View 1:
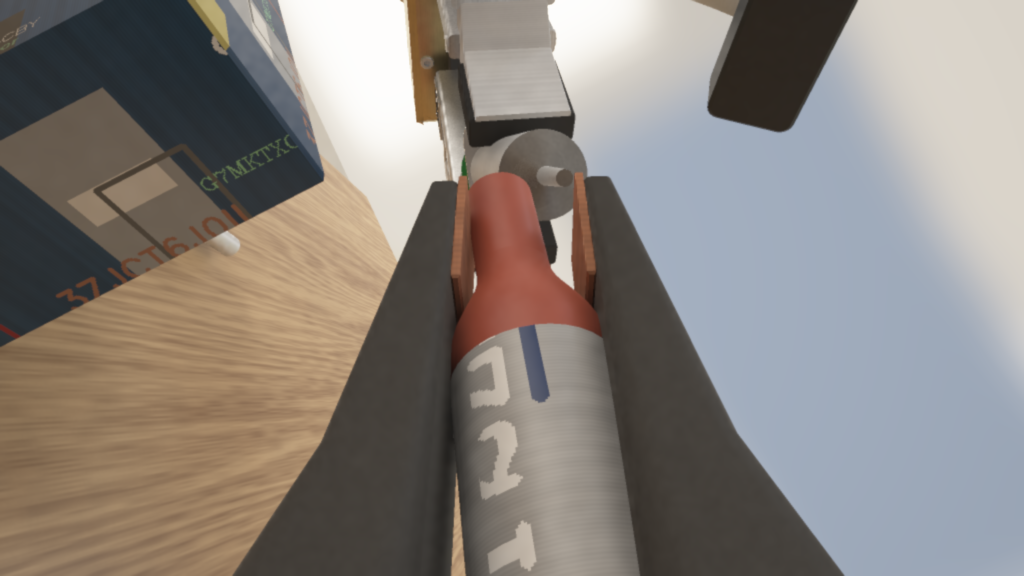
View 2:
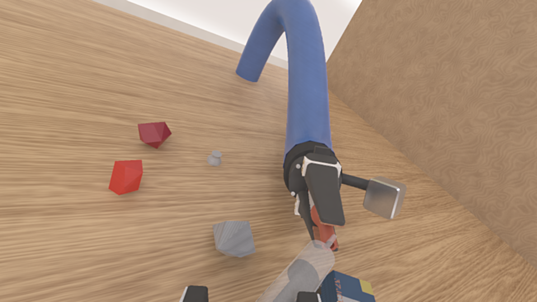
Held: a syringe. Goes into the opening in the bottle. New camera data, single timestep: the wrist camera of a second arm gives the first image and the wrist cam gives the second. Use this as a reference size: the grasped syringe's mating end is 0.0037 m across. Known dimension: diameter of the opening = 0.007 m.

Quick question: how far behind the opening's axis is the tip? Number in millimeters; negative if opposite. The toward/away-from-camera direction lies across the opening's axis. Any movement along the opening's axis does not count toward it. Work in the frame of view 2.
-10.4

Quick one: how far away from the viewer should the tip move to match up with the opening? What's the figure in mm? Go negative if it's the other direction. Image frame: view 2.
10.4

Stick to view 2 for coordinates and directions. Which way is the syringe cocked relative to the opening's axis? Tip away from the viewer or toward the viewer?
away

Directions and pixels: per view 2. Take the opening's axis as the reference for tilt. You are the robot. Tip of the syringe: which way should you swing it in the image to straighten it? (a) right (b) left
b
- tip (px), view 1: [564, 178]
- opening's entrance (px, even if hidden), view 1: [498, 199]
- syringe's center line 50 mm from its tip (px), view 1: [520, 172]
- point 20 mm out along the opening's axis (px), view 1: [485, 134]
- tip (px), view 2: [334, 236]
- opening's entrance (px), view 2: [329, 245]
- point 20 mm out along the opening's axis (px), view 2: [334, 269]
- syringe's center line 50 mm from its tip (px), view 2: [292, 290]
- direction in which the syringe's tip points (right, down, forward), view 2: [0.64, -0.24, 0.73]
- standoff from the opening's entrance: 3.7 mm
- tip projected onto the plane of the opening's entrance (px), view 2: [333, 232]
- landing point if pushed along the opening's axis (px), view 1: [568, 191]

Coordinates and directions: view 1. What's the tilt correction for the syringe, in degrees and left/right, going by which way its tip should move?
8.4° left

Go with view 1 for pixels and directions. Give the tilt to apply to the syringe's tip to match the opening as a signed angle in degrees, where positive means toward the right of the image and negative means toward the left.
-8.4°
